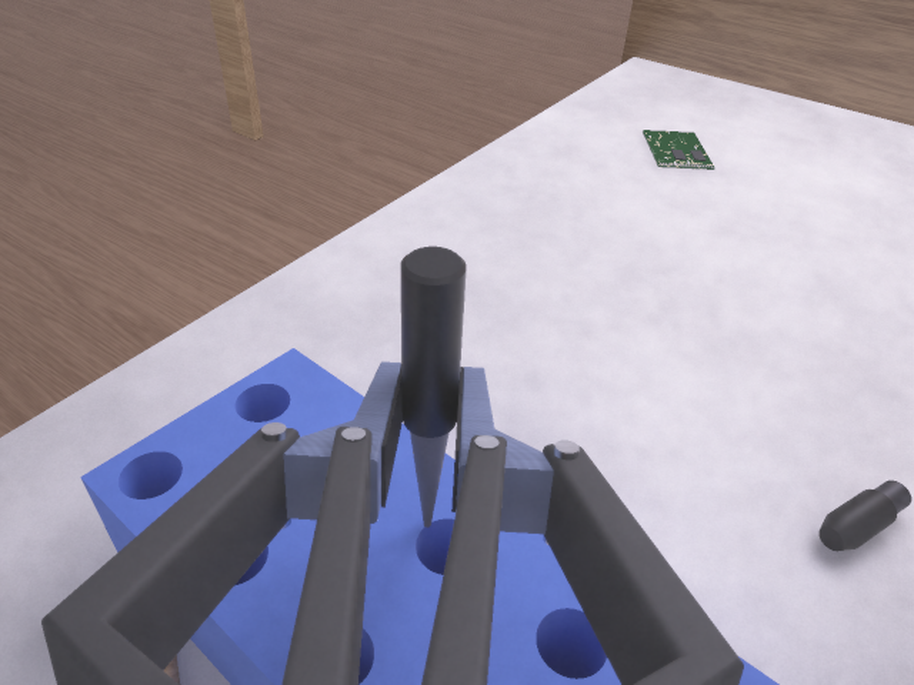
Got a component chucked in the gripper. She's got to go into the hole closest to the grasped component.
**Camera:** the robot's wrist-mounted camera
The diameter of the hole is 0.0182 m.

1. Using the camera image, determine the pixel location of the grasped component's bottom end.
[427, 524]
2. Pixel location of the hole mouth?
[448, 546]
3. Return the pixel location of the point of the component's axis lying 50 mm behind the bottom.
[430, 402]
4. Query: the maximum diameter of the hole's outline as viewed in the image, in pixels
65 px
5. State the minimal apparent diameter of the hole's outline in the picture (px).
56 px
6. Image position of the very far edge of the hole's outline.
[448, 518]
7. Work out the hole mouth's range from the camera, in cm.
20.1 cm
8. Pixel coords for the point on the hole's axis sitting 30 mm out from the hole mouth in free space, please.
[452, 478]
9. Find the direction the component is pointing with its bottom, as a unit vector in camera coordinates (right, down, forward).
[-0.04, 0.76, 0.65]
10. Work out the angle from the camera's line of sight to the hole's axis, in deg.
33 degrees
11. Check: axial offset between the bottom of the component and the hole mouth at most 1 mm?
Yes
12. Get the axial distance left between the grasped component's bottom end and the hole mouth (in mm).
0 mm
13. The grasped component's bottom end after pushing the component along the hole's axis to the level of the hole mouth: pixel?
[427, 524]
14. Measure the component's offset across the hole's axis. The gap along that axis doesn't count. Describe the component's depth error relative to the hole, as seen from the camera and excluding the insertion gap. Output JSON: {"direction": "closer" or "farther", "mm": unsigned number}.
{"direction": "farther", "mm": 7}
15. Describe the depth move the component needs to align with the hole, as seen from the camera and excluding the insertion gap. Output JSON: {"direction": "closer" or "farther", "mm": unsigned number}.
{"direction": "closer", "mm": 7}
